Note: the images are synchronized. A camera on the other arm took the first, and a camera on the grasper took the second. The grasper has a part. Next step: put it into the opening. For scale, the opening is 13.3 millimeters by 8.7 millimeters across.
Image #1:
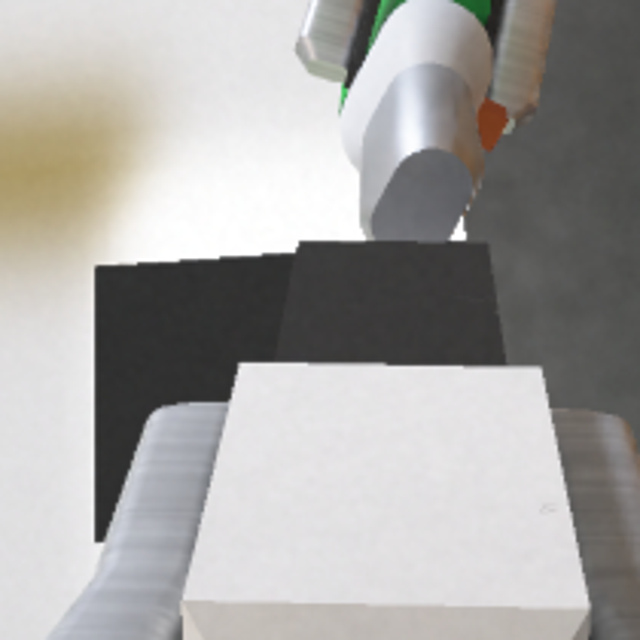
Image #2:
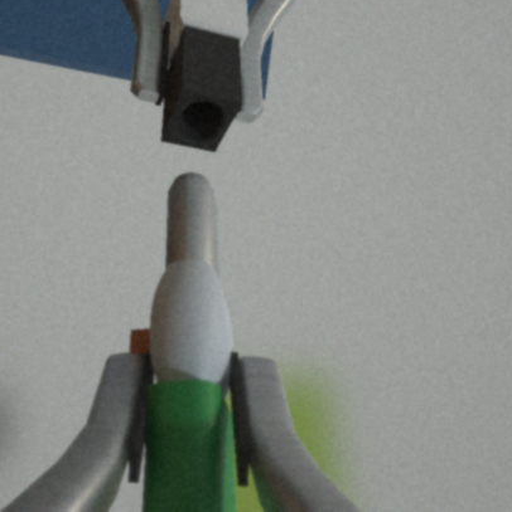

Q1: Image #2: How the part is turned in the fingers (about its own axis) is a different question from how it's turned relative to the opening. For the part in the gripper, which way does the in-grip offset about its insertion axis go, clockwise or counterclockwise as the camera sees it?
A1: counterclockwise
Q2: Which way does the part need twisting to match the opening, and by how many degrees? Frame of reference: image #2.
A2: Clockwise, 26°
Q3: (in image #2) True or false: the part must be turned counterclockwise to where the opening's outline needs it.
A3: False
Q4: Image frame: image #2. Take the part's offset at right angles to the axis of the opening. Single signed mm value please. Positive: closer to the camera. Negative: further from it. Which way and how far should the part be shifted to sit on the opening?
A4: -4.2
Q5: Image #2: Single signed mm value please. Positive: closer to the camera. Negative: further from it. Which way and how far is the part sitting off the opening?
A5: 4.2
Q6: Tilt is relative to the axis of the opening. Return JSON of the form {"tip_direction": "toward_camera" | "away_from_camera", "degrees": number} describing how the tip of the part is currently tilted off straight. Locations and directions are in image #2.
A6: {"tip_direction": "away_from_camera", "degrees": 2}
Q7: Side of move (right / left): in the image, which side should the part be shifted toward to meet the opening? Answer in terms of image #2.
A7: Right
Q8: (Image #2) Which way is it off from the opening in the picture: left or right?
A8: Left
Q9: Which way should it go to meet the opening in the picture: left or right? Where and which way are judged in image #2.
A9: Right
